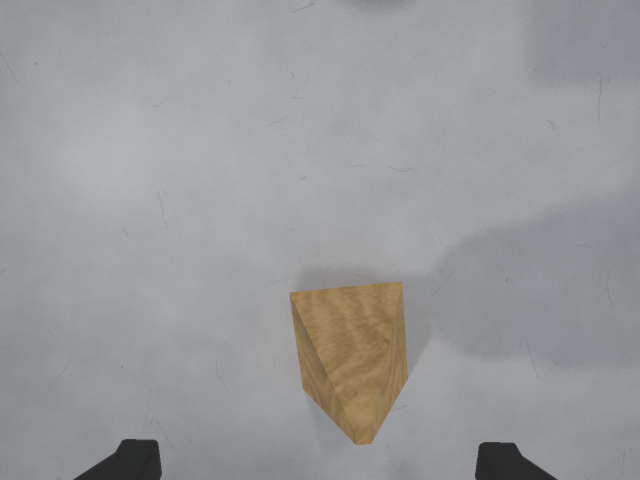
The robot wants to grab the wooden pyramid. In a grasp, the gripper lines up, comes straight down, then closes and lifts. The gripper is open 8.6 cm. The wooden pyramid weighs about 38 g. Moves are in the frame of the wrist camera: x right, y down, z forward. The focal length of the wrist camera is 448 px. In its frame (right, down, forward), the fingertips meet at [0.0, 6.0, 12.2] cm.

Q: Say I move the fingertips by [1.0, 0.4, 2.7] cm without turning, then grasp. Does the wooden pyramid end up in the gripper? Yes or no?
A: Yes

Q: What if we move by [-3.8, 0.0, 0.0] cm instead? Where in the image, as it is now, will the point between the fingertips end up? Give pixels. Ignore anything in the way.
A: [178, 458]

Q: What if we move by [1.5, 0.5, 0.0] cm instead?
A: [375, 477]

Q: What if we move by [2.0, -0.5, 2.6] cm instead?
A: [378, 404]

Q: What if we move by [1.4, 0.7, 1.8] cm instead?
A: [364, 453]

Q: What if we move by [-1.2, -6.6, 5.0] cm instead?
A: [288, 224]

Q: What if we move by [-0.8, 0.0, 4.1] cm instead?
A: [297, 403]
